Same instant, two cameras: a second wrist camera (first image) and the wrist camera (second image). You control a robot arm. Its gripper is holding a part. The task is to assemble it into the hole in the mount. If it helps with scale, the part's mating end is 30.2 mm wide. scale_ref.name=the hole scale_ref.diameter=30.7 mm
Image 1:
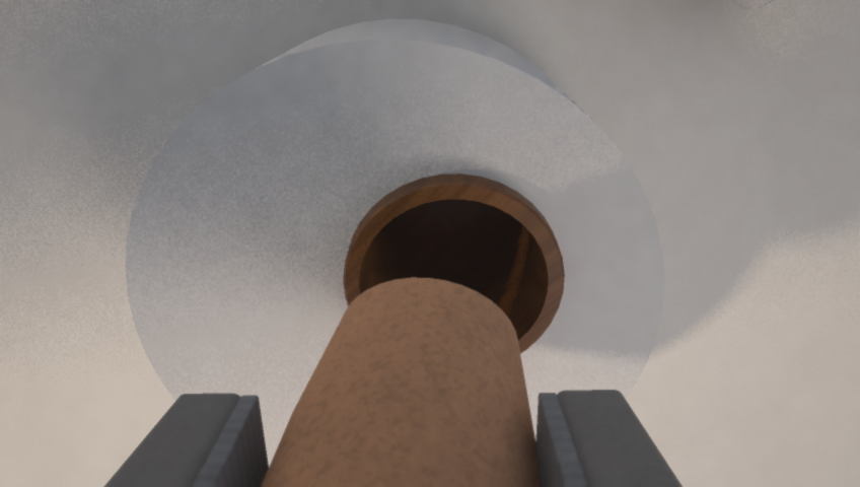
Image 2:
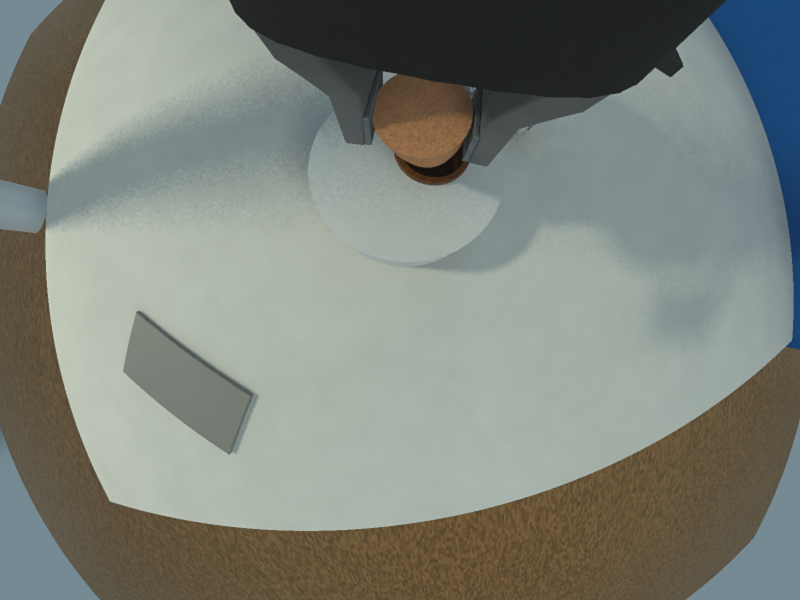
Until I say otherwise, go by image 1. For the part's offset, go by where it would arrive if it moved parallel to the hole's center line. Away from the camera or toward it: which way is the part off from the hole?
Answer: away
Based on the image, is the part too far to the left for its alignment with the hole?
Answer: Yes
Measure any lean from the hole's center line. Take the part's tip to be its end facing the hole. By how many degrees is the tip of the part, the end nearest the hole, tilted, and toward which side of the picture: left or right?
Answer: 6° to the right
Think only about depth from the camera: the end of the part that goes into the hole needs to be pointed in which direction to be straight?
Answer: Away from the camera
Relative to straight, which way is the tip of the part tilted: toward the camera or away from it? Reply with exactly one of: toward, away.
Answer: toward
